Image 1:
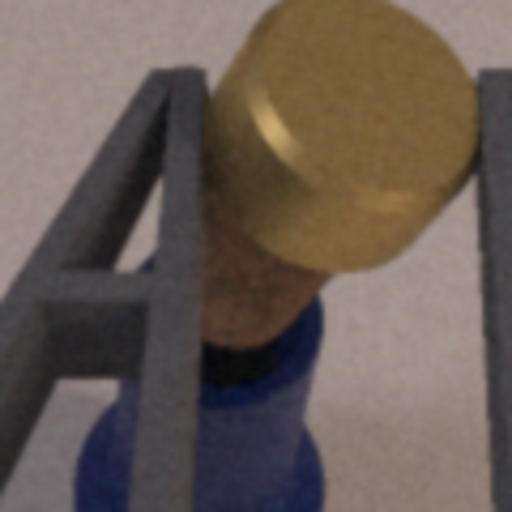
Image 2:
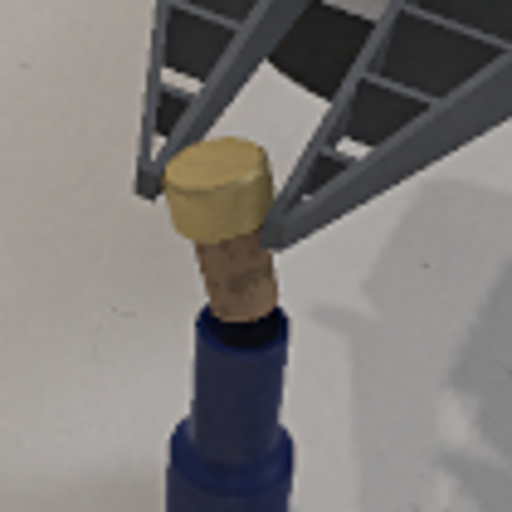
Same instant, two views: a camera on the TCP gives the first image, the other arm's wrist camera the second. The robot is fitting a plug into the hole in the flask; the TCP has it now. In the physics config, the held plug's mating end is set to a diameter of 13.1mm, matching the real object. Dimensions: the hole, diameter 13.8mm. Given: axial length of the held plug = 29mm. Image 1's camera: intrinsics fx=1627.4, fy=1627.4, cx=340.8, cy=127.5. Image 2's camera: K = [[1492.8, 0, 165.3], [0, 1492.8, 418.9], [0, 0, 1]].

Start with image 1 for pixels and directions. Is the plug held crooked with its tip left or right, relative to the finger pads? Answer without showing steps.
Left

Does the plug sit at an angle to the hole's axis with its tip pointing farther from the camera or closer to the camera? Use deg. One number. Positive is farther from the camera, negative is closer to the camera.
0.3

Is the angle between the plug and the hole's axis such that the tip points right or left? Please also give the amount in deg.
Left, 16.4 deg

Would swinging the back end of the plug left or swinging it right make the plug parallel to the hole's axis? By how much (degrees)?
Left, 16.4 deg

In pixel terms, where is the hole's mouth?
[223, 313]

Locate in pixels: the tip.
[227, 277]

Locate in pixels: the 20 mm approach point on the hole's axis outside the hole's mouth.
[241, 180]

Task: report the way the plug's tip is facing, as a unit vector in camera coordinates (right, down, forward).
[-0.40, 0.52, 0.75]

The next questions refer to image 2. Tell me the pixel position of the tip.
[245, 301]

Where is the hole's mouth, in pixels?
[243, 323]

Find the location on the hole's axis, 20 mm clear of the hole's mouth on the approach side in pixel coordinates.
[251, 237]

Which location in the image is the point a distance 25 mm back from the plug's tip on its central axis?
[217, 181]

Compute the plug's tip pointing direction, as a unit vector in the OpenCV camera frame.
[0.22, 0.77, 0.60]

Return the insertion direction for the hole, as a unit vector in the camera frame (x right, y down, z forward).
[-0.03, 0.69, 0.72]

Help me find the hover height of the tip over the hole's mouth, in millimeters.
5.4 mm

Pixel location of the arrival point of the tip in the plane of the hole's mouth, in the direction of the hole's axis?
[243, 324]

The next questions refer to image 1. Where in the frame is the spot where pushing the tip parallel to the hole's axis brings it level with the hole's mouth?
[223, 311]
